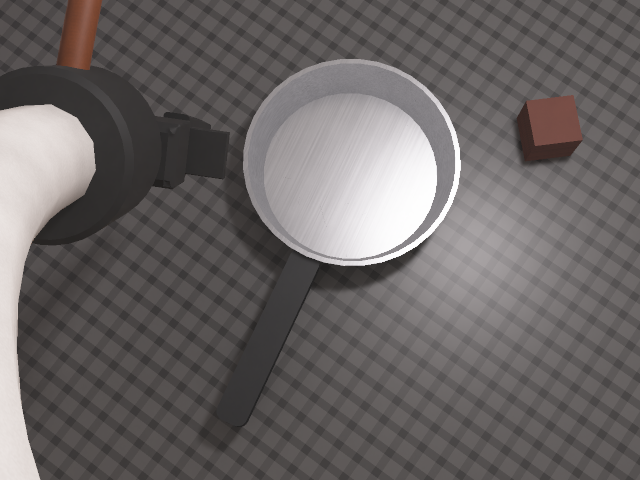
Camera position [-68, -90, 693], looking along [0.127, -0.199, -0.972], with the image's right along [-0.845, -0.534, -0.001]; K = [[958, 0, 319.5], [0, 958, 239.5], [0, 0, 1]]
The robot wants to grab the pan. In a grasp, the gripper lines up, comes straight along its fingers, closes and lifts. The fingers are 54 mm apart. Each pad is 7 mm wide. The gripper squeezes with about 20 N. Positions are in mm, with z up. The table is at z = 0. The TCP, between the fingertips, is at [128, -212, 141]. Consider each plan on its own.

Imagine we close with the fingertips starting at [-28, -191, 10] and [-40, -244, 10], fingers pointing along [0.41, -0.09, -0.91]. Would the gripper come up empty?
Yes

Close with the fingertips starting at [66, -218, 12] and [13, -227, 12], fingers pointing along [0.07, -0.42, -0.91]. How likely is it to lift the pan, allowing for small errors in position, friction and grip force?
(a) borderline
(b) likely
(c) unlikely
c
